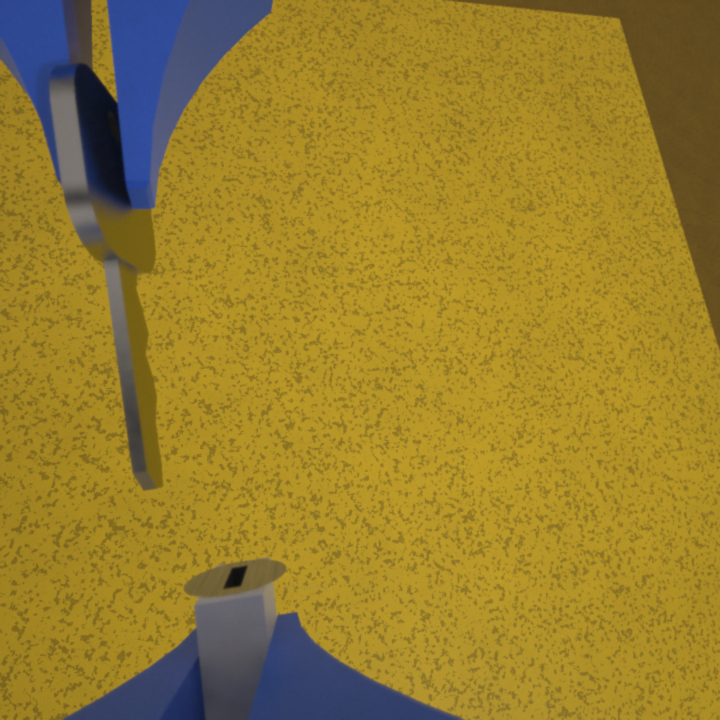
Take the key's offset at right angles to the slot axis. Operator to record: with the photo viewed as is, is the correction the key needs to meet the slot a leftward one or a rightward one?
Rightward
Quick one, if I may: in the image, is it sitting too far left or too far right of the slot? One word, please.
left
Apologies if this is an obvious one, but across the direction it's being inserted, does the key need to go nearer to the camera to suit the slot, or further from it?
further
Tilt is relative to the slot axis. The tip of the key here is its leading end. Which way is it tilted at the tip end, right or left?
right
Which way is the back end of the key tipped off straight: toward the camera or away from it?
The back end is tipped toward the camera.
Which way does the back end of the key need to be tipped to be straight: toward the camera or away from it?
The back end needs to be tipped away from the camera.
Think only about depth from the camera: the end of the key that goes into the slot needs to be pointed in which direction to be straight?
Toward the camera
